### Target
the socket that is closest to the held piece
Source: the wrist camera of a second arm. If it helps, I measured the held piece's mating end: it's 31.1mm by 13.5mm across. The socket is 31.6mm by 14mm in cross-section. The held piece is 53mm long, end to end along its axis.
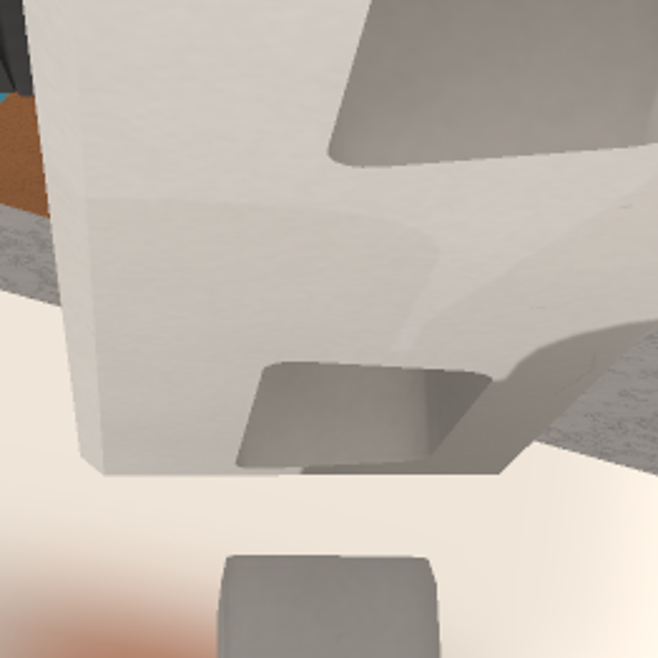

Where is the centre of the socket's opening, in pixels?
x=353, y=421

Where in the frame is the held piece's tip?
x=316, y=576

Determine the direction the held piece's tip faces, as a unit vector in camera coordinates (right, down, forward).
[-0.01, -0.92, 0.39]

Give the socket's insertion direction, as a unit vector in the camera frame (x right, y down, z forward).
[-0.01, -0.91, 0.42]

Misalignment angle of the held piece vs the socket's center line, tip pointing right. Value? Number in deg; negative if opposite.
0

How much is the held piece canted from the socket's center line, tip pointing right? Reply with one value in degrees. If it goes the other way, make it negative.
0

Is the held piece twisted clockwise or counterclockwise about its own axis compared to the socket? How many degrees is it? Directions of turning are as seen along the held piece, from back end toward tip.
2° counterclockwise

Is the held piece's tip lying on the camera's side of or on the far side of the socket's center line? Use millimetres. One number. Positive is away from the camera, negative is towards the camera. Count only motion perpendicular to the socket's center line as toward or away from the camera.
9

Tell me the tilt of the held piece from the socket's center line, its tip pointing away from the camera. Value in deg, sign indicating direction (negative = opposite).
-2

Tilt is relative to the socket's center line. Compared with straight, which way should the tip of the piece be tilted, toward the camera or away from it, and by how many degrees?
Away from the camera, 2°
